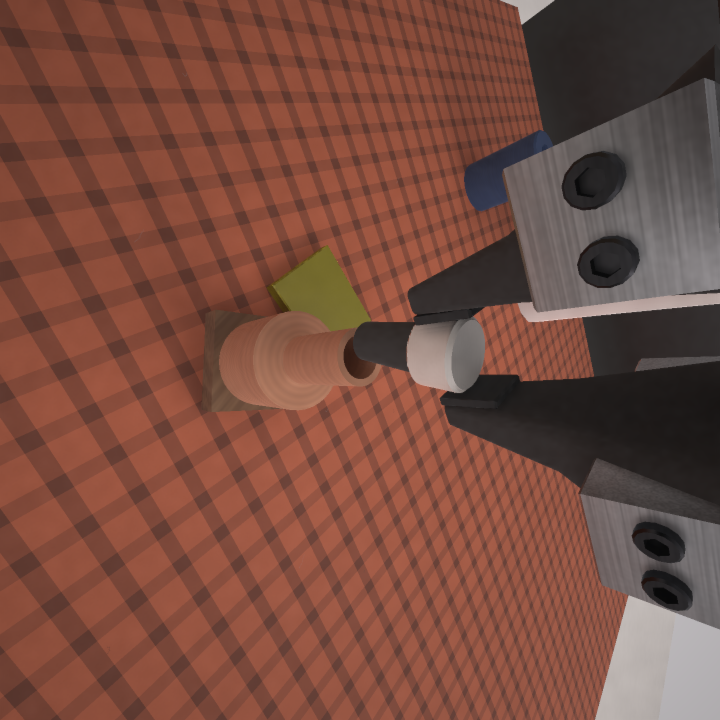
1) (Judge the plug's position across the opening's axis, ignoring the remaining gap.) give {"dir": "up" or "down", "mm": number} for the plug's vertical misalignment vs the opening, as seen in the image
{"dir": "up", "mm": 4.4}
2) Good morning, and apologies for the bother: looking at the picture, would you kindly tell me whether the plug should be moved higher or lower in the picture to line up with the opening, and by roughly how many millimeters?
Lower, by 4.4 mm
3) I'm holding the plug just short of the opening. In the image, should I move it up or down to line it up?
down
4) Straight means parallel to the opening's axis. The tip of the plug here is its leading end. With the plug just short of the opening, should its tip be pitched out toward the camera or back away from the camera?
Back away from the camera
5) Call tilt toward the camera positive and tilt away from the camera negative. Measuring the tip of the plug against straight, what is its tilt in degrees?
+5°
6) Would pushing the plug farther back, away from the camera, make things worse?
No
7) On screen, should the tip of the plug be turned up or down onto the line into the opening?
down
